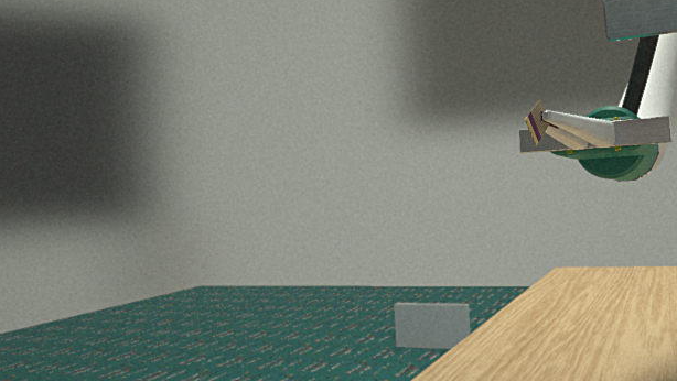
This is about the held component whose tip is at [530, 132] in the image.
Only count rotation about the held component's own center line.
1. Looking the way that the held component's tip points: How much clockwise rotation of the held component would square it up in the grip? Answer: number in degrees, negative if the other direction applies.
-10

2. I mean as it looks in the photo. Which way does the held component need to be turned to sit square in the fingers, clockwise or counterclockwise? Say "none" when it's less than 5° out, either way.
Clockwise

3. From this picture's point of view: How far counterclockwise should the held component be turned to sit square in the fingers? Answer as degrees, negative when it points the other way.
-10
